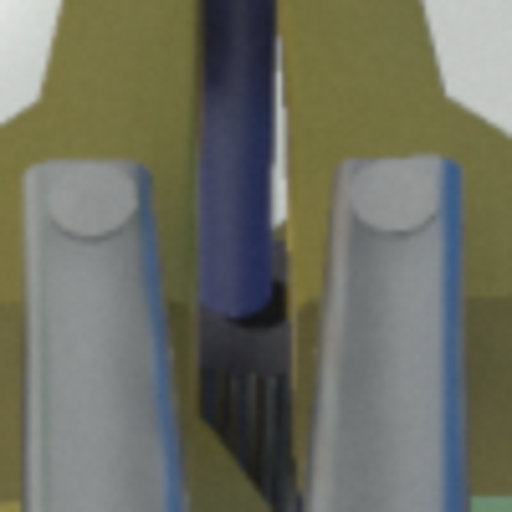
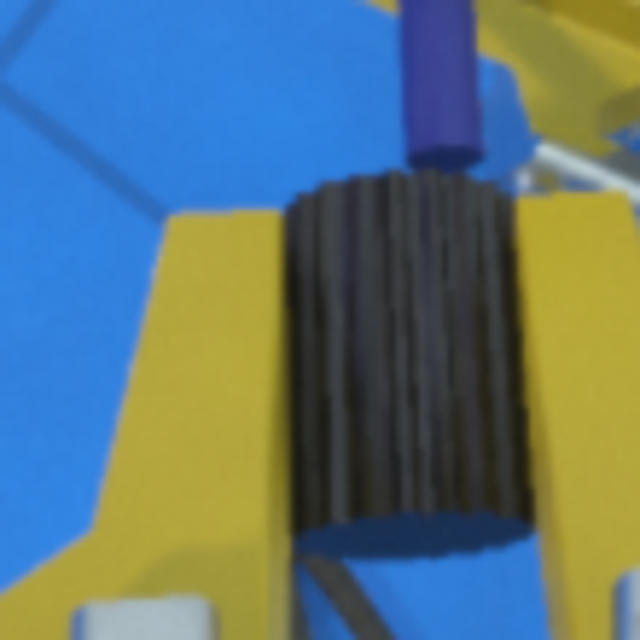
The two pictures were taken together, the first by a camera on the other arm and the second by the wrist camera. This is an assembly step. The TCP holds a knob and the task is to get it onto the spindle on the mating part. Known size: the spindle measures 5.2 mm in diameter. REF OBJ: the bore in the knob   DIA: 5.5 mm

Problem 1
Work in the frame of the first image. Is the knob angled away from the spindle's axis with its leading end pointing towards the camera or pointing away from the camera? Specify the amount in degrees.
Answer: 0°

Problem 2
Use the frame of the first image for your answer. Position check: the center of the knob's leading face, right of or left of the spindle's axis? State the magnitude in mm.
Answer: right, 1.6 mm

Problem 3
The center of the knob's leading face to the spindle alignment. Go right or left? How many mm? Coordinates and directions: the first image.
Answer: left, 1.6 mm

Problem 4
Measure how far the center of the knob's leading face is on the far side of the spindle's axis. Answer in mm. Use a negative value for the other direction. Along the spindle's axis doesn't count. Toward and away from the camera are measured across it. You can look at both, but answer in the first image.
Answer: 2.5

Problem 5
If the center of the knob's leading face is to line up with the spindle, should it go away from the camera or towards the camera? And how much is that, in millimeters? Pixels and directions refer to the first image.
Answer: towards, 2.5 mm

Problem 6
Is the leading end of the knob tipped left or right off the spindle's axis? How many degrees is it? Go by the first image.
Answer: 0°
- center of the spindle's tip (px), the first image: (233, 289)
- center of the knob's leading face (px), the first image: (257, 302)
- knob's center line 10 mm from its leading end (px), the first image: (253, 428)
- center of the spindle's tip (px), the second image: (444, 159)
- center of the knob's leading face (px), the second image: (399, 208)
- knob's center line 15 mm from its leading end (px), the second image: (410, 458)
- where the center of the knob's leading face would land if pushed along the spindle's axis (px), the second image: (397, 162)
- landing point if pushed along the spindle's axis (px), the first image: (258, 264)
